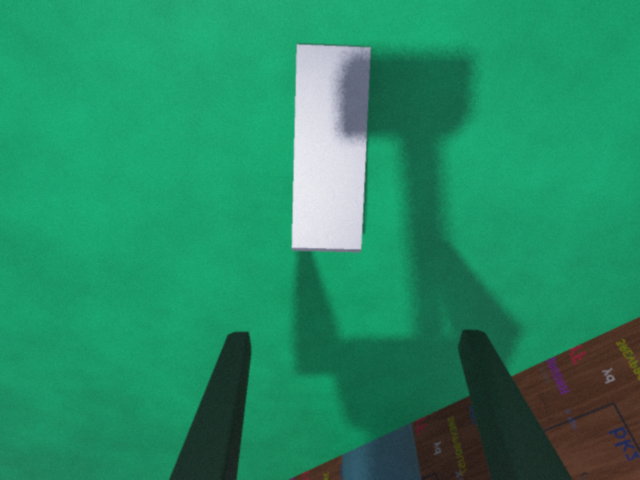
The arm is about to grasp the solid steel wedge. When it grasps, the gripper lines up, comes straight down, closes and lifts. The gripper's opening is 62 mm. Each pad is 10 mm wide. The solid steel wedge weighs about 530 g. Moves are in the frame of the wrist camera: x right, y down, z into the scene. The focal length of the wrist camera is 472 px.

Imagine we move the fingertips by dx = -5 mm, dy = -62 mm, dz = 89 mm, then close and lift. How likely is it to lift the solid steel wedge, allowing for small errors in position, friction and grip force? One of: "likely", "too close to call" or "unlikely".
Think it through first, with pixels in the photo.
Open fingertips: [267, 174] and [395, 172]
Their height above the table: 20 mm
Way in: clear.
The fingers overlap it by 17 mm from their tips.
Width at the pads: 32 mm
Once gripped, the pads press on it head-on.
Weight: about 530 g
Center of mass: [328, 165], 2 mm horizontally from the middle of where it's gripped
The pads can hold that.
Answer: likely
